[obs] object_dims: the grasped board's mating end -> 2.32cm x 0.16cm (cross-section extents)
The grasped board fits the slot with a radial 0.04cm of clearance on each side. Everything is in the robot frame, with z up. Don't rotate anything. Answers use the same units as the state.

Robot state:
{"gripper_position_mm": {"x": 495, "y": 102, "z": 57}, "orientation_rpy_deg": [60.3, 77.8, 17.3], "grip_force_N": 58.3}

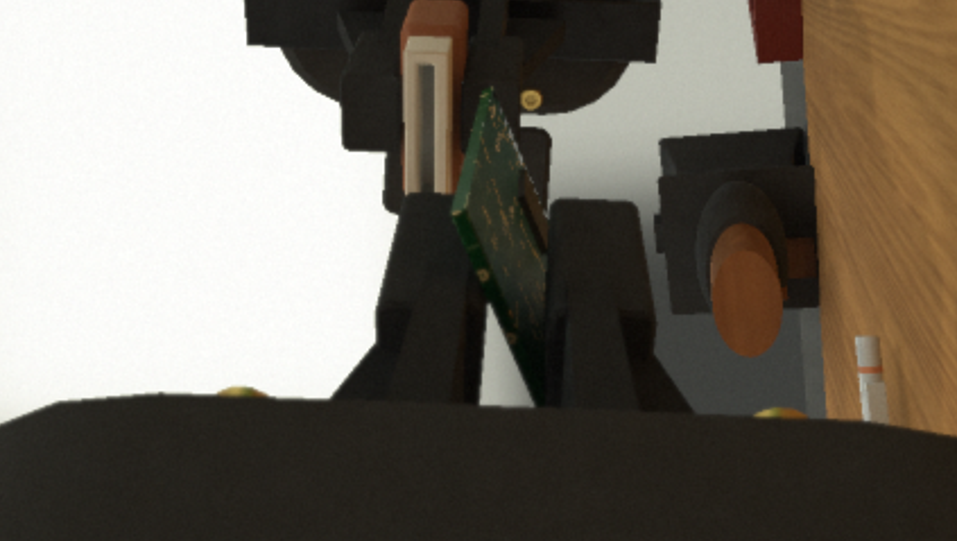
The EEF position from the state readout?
{"x": 495, "y": 102, "z": 57}
